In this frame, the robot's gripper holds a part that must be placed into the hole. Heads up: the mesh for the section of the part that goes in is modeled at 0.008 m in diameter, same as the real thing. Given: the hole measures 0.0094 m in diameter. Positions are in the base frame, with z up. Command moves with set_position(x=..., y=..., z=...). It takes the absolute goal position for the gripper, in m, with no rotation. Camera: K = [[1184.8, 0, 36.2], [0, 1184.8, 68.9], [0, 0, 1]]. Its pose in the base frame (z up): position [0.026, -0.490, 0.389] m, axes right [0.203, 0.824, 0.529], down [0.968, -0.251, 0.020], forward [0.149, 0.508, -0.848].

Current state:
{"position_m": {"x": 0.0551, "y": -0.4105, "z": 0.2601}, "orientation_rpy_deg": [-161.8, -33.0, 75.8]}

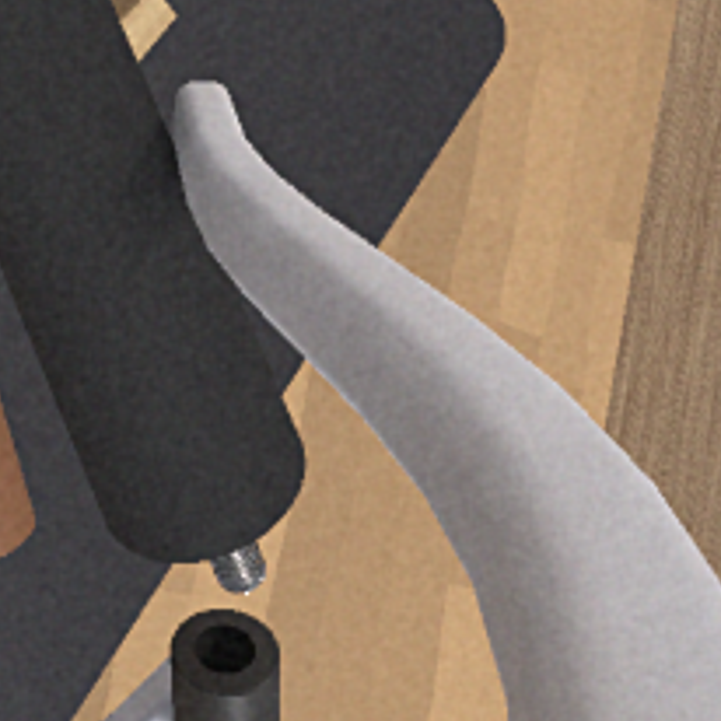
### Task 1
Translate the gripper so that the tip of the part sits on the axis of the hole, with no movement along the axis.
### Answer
set_position(x=0.0552, y=-0.4148, z=0.2606)
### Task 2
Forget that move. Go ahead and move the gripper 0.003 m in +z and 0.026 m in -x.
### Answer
set_position(x=0.0291, y=-0.4105, z=0.2631)
